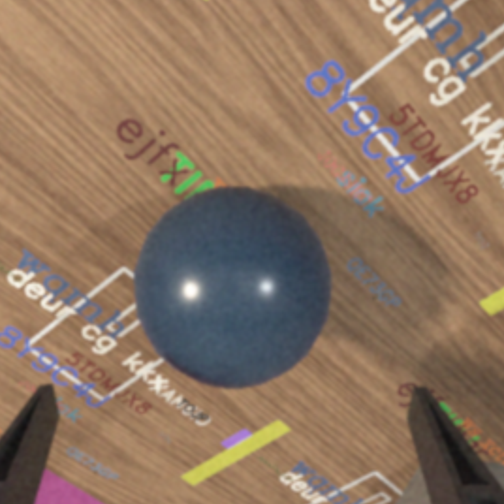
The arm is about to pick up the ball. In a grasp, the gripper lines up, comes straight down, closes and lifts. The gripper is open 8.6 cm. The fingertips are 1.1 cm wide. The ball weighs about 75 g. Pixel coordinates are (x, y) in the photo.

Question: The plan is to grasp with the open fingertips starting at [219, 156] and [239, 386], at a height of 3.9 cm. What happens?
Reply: It's held firmly, and lifts cleanly.
